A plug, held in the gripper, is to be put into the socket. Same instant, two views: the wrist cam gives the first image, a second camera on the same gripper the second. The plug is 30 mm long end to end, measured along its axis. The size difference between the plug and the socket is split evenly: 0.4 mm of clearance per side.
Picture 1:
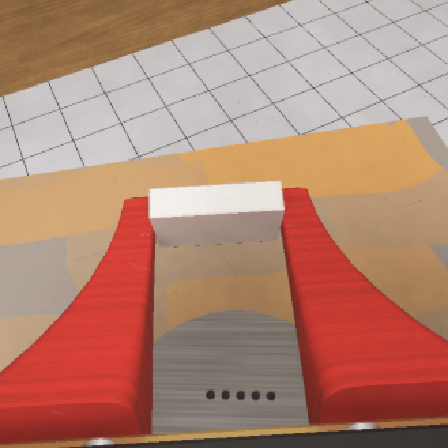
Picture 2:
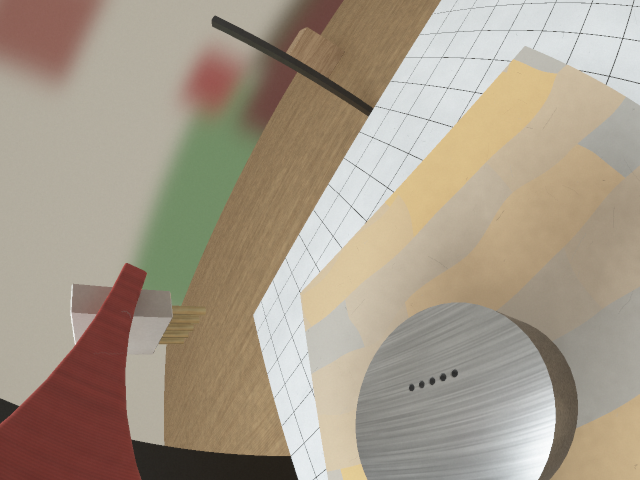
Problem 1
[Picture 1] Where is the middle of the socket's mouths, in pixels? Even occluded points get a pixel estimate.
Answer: (240, 395)
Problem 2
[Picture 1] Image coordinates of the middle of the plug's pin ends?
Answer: (218, 241)
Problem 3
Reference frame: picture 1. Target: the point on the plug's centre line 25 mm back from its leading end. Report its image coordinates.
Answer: (216, 206)
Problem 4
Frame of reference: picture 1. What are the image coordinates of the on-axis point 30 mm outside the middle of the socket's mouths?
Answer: (241, 359)
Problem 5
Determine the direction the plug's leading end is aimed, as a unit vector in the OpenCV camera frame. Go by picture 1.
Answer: [0.04, 0.53, 0.85]
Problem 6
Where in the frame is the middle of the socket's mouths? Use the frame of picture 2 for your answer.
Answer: (431, 381)
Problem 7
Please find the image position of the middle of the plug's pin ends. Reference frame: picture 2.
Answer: (192, 327)
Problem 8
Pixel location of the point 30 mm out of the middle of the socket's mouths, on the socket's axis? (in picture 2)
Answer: (374, 376)
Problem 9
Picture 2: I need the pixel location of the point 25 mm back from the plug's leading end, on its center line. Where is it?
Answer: (93, 324)
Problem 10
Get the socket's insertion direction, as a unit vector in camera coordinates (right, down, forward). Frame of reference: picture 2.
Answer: [0.81, 0.34, 0.49]
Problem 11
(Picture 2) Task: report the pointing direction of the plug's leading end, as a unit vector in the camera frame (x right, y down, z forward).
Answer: [0.76, 0.11, 0.64]
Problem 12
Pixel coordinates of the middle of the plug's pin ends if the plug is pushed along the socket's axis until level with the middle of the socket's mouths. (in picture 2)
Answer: (417, 369)
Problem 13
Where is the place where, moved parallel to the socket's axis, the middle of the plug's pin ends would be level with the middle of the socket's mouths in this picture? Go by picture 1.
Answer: (224, 374)
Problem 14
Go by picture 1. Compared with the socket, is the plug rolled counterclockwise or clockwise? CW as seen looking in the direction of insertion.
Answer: Counterclockwise
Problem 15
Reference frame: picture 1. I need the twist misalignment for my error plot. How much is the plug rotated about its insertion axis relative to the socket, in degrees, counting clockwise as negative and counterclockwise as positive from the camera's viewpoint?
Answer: 4°
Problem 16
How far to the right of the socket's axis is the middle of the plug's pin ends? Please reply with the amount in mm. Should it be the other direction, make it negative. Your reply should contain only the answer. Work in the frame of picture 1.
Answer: -5.6
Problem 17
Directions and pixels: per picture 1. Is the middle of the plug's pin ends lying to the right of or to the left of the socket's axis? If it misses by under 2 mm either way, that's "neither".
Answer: Left
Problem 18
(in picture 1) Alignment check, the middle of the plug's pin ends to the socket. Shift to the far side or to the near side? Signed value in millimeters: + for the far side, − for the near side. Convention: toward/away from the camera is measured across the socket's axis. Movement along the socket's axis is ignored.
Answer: -6.4
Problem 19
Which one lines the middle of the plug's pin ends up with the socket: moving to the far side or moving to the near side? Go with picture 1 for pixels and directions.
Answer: Near side
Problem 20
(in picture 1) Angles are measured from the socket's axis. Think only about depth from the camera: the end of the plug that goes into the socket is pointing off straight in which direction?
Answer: Away from the camera
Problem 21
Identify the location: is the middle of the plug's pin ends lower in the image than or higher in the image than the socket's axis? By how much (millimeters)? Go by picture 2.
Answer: Higher, 4.0 mm
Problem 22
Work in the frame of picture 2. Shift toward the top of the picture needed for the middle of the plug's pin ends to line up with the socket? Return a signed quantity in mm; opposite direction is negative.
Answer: -4.0
